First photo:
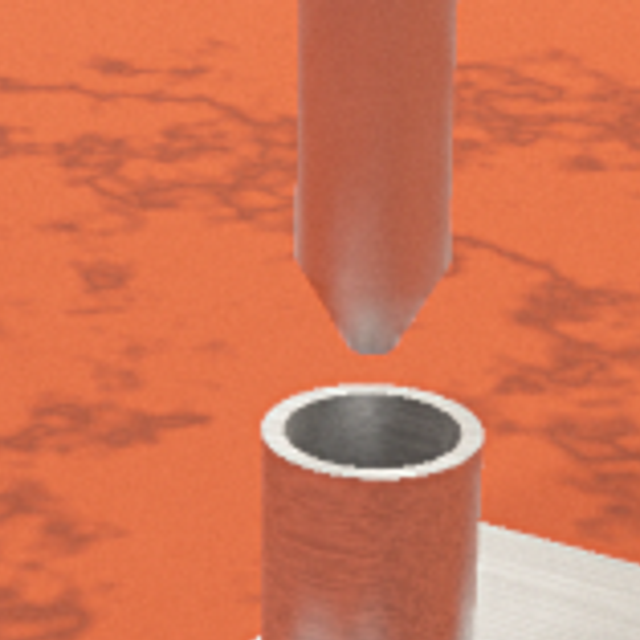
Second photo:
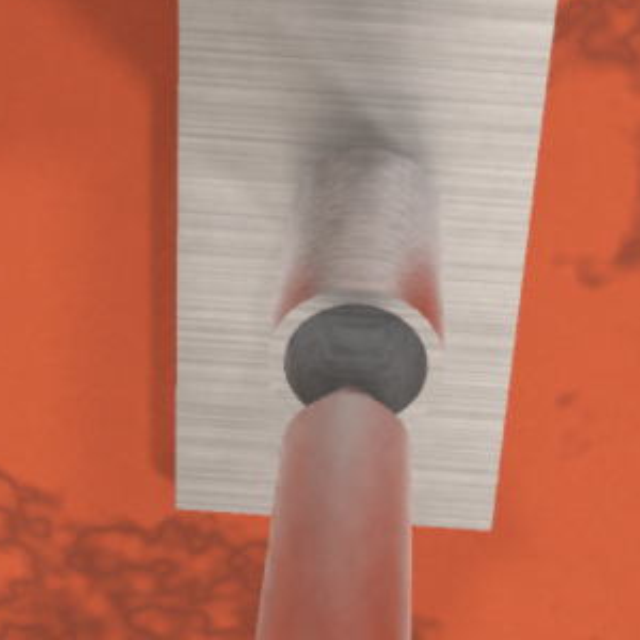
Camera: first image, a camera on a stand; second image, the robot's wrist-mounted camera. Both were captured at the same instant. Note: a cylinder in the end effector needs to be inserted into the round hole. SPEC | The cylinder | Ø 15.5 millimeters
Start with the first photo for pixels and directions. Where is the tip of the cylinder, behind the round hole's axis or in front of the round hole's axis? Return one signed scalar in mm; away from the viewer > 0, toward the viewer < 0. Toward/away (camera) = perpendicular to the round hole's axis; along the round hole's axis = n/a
-1
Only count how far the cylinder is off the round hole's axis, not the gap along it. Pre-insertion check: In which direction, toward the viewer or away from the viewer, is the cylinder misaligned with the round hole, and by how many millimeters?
Toward the viewer, 1 mm
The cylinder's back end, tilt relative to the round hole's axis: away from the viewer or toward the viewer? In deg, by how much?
0°
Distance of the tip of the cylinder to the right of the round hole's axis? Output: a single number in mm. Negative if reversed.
0
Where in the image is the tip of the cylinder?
(371, 345)
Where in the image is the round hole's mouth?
(372, 430)
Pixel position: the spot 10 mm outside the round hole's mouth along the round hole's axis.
(374, 341)
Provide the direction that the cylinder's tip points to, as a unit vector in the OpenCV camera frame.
[-0.05, 0.83, 0.56]
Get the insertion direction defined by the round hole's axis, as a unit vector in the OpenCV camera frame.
[-0.05, 0.83, 0.56]
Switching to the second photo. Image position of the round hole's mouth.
(355, 365)
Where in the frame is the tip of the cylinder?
(350, 403)
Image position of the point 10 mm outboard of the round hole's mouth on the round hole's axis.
(352, 411)
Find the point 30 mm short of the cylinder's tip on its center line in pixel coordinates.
(338, 572)
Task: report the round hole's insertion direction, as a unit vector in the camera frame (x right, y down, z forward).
[0.03, -0.44, 0.90]
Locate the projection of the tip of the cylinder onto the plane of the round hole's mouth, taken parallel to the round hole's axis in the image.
(353, 356)
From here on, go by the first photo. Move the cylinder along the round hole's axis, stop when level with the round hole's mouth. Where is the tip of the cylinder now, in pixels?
(369, 435)
